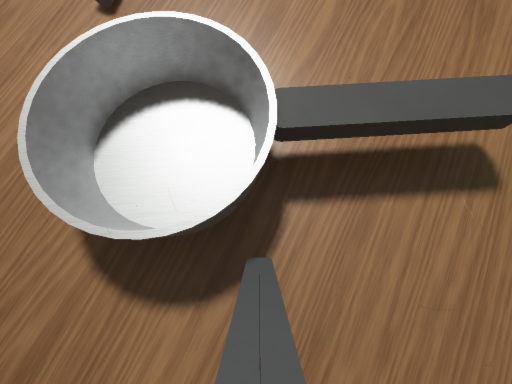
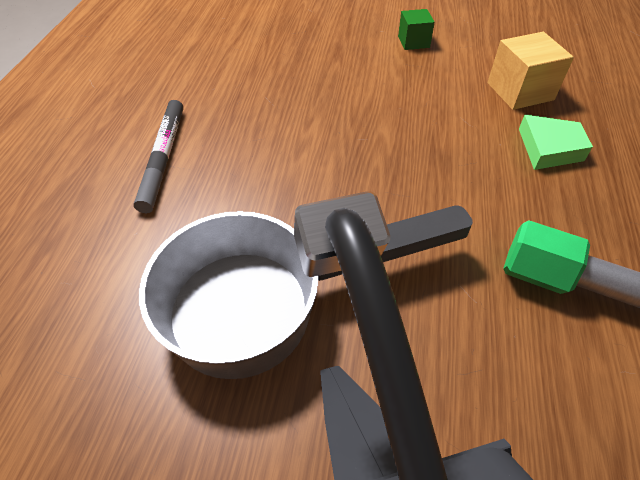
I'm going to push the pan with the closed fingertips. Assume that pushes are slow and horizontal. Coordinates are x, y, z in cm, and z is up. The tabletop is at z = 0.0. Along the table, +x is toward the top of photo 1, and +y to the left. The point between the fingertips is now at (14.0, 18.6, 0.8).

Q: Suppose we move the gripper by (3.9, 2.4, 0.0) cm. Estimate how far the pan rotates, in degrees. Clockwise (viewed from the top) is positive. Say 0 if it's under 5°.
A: 0
